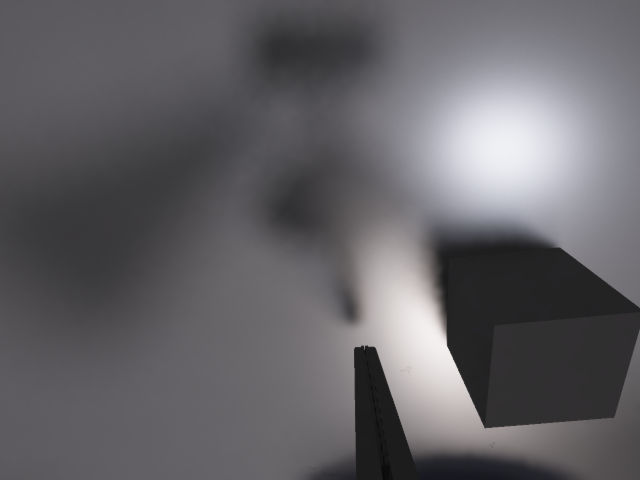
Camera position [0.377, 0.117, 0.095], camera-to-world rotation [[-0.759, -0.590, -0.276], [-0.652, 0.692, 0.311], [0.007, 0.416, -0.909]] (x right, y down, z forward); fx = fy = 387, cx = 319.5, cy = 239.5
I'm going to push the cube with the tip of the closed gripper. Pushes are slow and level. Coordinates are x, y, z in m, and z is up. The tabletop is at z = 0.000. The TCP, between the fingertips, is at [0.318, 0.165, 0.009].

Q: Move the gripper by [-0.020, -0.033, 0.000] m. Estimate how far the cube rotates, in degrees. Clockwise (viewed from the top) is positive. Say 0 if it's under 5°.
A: 0

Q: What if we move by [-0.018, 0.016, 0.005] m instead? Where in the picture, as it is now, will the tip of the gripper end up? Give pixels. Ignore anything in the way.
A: [373, 427]

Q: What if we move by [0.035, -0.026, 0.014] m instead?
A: [336, 238]
